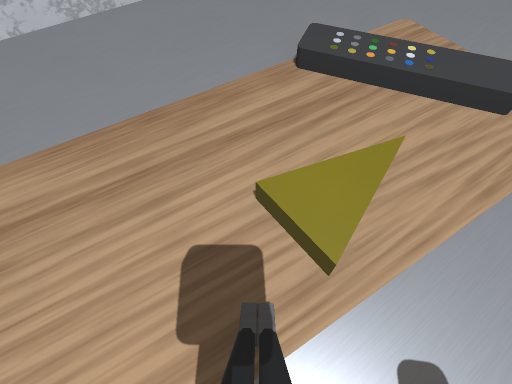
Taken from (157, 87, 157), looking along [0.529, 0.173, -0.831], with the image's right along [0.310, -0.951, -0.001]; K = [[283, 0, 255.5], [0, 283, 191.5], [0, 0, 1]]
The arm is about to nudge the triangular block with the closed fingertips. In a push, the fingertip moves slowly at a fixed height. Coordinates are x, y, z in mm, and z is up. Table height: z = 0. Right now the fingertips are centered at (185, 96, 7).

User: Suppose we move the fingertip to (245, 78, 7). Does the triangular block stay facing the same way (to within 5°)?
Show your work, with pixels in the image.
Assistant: The push goes from (257, 309) to (315, 218).
In the image, it goes mostly up.
The center of mass is at (332, 196).
The push's line passes through the center of mass.
Pushing up, through the center of mass, slides it with almost no turn.
Answer: Yes
